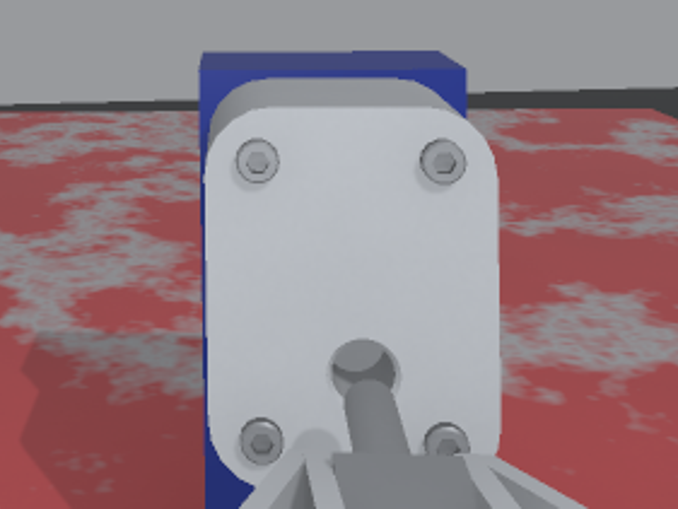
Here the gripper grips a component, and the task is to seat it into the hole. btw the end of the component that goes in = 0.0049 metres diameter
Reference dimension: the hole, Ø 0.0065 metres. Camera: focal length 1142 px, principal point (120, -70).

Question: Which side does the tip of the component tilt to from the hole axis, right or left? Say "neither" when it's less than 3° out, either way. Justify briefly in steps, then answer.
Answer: Tip at (369, 404)
10 mm back along its center line: (382, 458)
If it were straight, that would be at (383, 453)
The difference has a component of 1.7 px left
At about 11.53 px/mm, that's 1.7 / 11.53 = 0.1 mm
Its rear end leans asin(0.1 / 10) = 1° that way, so its tip points right
=> neither

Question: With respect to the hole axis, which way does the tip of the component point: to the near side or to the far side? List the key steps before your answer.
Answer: If it were straight, the component would be seen about 24° from end-on
It's seen about 26° from end-on
Its rear end leans 26 - 24 = 2° to the far side, so its tip points to the near side
=> near side

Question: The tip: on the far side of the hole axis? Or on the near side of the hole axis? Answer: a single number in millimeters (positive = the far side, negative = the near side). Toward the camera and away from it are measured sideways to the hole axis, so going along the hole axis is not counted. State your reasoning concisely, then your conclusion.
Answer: Tip at (369, 404), hole at (363, 375)
Gap along the axis ≈ 8.0 mm
Pushed straight in, it lands at (360, 371)
Its miss has a component of 5.1 px to the near side
Scale that way ≈ 9.78 px/mm
Offset = 5.1 / 9.78 = 0.5 mm
=> -0.5
